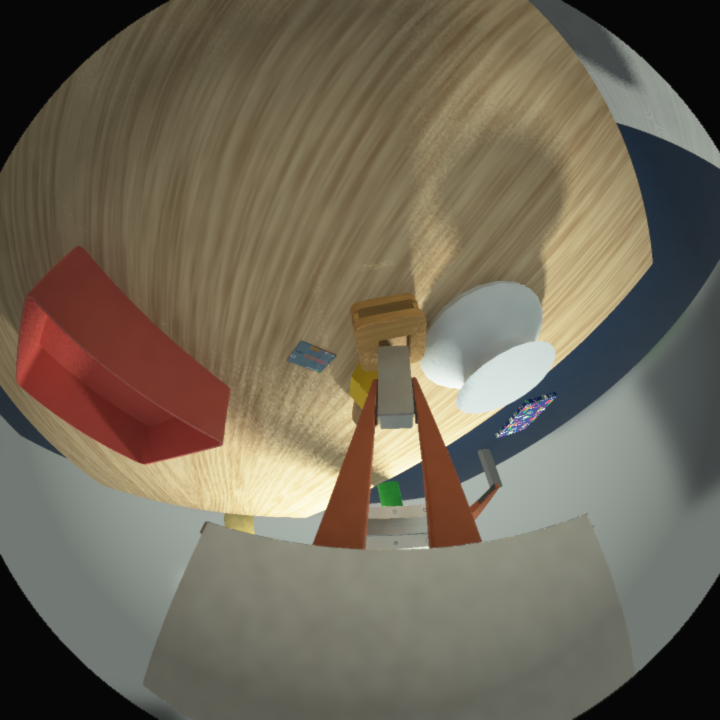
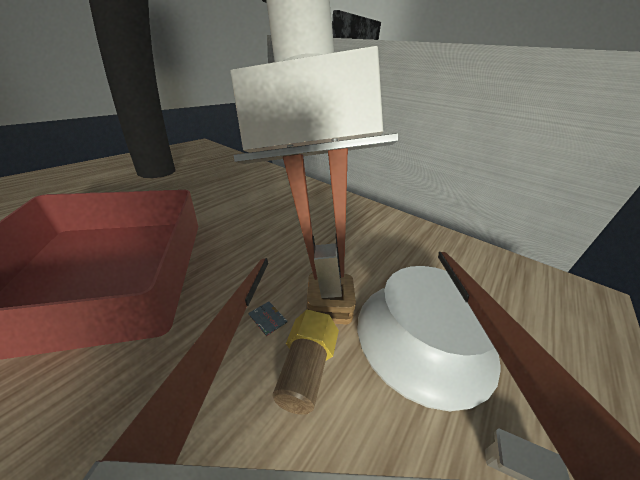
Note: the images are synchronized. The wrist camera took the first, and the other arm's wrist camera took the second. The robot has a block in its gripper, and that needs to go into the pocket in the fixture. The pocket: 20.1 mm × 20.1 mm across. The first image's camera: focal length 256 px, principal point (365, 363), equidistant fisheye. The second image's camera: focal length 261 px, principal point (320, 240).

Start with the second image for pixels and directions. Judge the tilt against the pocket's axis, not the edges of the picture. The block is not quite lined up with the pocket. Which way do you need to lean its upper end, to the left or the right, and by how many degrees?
To the right, 11°

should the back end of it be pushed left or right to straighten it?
right
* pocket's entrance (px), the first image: (394, 349)
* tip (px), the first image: (393, 354)
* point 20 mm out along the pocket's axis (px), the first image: (402, 372)
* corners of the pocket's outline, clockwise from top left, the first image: (379, 341), (409, 336), (409, 356), (381, 361)
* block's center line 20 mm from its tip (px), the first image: (394, 379)
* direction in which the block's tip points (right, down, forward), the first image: [0.03, -0.78, 0.62]
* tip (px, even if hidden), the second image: (331, 290)
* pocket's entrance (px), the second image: (332, 291)
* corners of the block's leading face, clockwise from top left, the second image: (322, 284), (340, 283), (341, 296), (322, 298)
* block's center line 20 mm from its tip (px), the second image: (329, 275)
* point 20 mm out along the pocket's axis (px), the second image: (334, 276)
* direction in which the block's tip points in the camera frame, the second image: [0.13, 0.80, 0.58]
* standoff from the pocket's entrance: 0.003 m
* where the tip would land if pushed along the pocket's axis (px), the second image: (331, 292)
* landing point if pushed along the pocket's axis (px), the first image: (392, 351)

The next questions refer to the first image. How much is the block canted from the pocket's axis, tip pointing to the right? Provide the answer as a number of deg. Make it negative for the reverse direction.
11
